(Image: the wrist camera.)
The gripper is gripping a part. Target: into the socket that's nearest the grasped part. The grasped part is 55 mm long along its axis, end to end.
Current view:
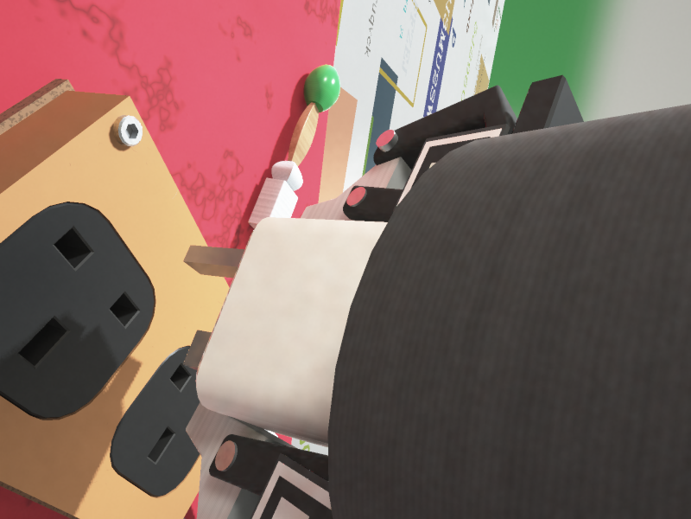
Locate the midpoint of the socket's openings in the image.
[71, 313]

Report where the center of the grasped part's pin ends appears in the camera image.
[206, 318]

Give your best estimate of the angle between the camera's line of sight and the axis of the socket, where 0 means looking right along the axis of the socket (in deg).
40.9 deg

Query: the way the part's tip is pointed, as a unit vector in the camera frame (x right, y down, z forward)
[-0.90, -0.08, 0.42]

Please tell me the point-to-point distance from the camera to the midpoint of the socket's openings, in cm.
11.7 cm

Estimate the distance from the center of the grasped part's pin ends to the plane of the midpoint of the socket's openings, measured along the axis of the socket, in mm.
23.4 mm

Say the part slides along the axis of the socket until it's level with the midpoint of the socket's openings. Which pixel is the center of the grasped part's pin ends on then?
[131, 295]

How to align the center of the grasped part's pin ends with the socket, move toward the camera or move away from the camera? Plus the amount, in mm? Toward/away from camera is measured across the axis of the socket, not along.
toward, 14.0 mm

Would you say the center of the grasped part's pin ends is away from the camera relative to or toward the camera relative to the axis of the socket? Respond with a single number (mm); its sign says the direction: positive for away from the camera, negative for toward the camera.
14.0

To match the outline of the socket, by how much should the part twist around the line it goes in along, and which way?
Clockwise, 15.7°.

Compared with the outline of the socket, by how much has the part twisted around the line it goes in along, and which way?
Anticlockwise, 15.7°.

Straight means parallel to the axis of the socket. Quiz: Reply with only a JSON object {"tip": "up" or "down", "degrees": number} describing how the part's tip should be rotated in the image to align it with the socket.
{"tip": "up", "degrees": 5.2}

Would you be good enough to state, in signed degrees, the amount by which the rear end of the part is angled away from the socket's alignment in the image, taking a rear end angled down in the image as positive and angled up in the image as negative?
-5.2°

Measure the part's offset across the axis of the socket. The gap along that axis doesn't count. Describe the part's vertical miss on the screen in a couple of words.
Too far up

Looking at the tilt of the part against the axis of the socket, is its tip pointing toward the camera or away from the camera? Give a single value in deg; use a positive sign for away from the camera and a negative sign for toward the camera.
5.3

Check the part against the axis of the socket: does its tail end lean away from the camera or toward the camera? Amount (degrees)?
toward, 5.3 deg
